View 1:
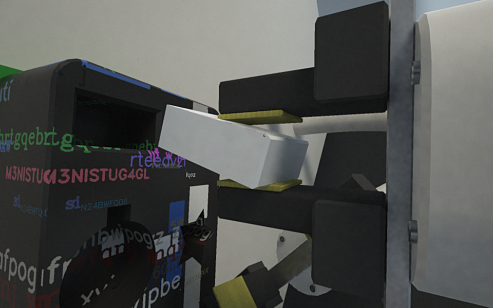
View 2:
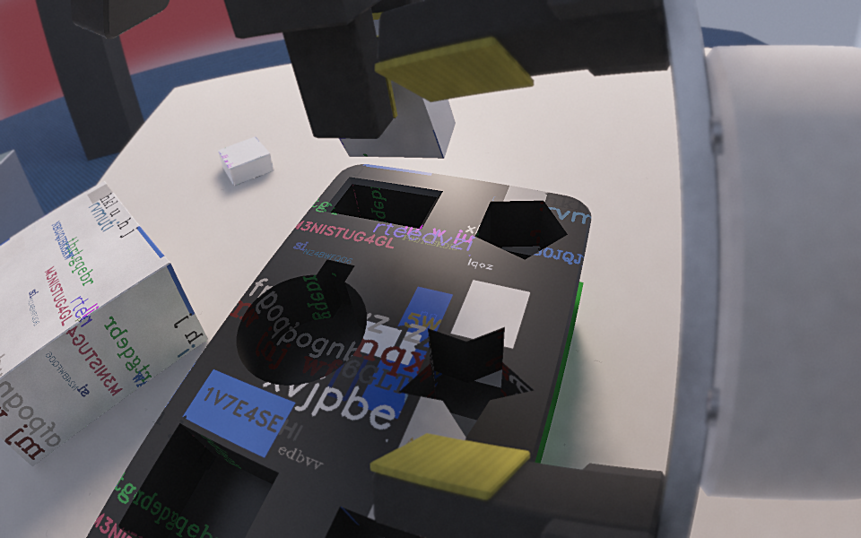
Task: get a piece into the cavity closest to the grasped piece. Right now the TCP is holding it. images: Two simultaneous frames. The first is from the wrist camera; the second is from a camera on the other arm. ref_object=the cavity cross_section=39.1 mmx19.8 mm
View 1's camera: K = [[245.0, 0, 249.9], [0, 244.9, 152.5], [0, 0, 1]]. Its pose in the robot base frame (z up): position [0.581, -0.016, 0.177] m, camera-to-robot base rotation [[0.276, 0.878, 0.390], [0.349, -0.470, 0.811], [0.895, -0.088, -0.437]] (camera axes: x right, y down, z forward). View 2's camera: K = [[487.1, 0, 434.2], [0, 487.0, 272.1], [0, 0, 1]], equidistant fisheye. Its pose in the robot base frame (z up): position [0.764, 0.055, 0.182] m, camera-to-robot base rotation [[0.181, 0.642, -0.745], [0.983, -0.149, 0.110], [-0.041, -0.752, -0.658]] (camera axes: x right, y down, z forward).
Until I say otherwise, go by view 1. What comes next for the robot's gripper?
Swing the piece's rear end 15 degrees up in the image and 7 degrees farther from the camera, pivoting on its leading end. Turn it 3 degrees clockwise, as seen from its rear end. Shift the piece 2 mm up in the image and 12 mm closer to the camera. Then guide it straight in.
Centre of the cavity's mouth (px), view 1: (124, 126)
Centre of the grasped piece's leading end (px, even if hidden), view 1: (194, 129)
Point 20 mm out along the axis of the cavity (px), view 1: (156, 125)
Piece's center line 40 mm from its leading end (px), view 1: (270, 156)
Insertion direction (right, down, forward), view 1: [-0.90, -0.02, 0.44]
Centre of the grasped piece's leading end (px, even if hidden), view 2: (402, 141)
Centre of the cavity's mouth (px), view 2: (382, 200)
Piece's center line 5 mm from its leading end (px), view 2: (398, 131)
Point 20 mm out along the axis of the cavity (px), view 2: (374, 159)
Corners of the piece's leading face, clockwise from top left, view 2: (366, 127), (453, 126), (443, 158), (353, 156)
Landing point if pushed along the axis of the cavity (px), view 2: (411, 206)
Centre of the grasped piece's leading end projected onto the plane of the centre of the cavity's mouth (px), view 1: (147, 130)
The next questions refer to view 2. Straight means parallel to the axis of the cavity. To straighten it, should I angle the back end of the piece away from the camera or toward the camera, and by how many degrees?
Away from the camera, 12 degrees
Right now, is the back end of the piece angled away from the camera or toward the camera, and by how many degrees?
Toward the camera, 12 degrees
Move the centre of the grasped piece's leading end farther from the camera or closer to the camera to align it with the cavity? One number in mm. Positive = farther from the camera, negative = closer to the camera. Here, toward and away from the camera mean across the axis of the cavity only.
6
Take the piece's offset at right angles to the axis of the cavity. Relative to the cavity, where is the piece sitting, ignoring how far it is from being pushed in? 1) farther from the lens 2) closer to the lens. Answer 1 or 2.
2
